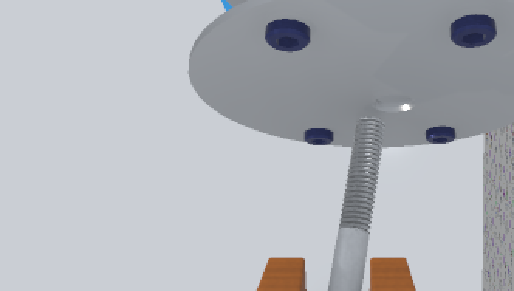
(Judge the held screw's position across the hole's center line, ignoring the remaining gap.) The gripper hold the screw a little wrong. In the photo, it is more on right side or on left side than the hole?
Left side
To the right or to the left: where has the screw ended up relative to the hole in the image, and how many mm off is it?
To the left, 5 mm
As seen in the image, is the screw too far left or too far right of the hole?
Too far left
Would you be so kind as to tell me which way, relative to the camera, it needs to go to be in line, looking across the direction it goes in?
Toward the camera
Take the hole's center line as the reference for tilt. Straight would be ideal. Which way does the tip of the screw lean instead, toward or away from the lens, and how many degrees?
Away from the lens, 4°
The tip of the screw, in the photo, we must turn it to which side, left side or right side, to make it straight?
left
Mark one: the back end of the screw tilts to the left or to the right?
left
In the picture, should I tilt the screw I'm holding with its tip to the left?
Yes
